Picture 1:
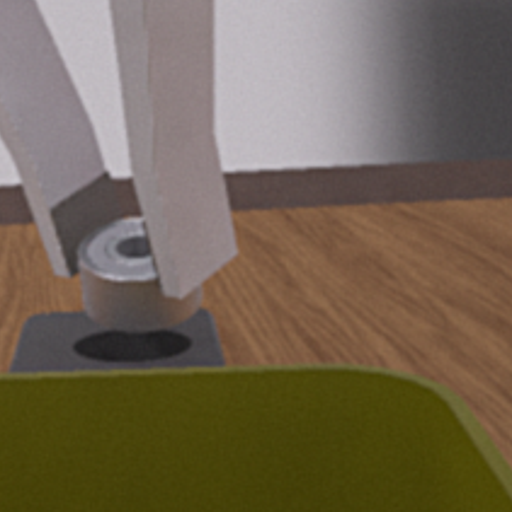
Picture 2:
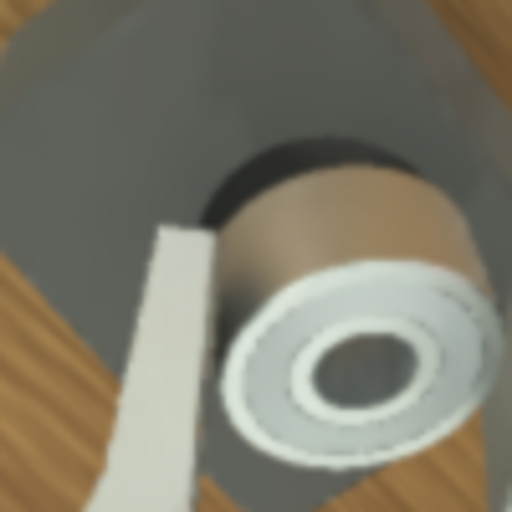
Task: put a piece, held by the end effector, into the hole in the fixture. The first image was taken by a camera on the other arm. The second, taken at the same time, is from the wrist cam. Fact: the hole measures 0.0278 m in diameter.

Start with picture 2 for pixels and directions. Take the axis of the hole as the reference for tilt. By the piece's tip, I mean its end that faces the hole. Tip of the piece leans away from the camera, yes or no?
No
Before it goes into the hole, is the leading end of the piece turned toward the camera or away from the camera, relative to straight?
toward
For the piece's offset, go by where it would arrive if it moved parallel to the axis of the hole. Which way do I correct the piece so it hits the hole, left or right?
left
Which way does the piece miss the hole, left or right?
right
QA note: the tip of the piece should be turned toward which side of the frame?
Right
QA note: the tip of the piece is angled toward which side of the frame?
Left
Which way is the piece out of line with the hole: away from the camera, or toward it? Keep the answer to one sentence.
It is out of line toward the camera.
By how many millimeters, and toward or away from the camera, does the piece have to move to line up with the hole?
3.1 mm away from the camera.
